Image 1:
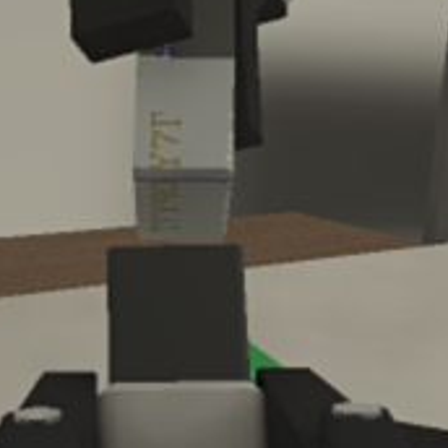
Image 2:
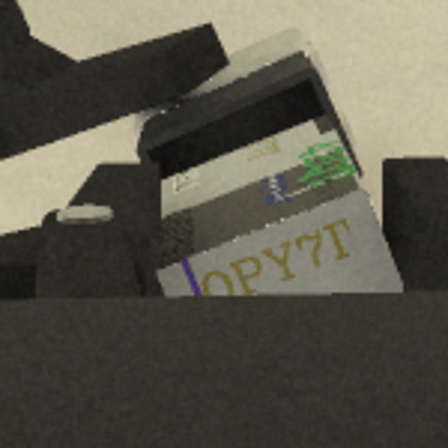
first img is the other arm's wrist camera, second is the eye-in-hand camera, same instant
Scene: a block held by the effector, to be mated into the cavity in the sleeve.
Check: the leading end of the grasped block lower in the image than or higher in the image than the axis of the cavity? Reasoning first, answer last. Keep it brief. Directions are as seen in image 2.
Leading end at [261, 194], cavity at [249, 162]
Gap along the axis ≈ 11.9 mm
Pushed straight in, it lands at [257, 174]
Its miss has a component of 11.7 px down in the image
Scale that way ≈ 7.28 px/mm
Offset = 11.7 / 7.28 = 1.6 mm
Answer: Lower
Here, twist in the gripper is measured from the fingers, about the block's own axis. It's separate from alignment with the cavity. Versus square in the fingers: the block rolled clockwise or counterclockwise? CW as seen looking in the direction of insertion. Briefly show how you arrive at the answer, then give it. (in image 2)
Across its leading end, its midline runs from [178, 227] to [345, 160]
Square in the fingers, that would run from [171, 196] to [351, 192]
So it's rolled about 21° counterclockwise
Answer: Counterclockwise
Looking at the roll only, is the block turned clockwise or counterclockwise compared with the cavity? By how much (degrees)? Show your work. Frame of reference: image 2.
Across its leading end, its midline runs from [178, 227] to [345, 160]
Matched to the cavity, that would run from [179, 230] to [344, 157]
So it's rolled about 2° clockwise
Answer: Clockwise, 2 degrees
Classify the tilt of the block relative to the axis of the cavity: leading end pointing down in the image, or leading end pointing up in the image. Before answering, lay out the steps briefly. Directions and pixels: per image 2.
Leading end at [261, 194]
30 mm back along its center line: [280, 275]
If it were straight, that would be at [274, 259]
The difference has a component of 15.3 px down in the image
At about 9.42 px/mm, that's 15.3 / 9.42 = 1.6 mm
Its tail end leans asin(1.6 / 30) = 3° that way, so its leading end points up in the image
Answer: Up
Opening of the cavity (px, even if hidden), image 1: [170, 285]
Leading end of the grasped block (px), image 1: [181, 207]
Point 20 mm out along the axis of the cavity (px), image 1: [166, 154]
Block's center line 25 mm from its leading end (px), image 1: [185, 52]
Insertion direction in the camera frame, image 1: [0.01, 0.94, -0.33]
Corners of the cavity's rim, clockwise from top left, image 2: [146, 150], [309, 78], [352, 174], [190, 245]
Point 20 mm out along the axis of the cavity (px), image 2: [255, 196]
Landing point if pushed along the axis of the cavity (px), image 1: [184, 286]
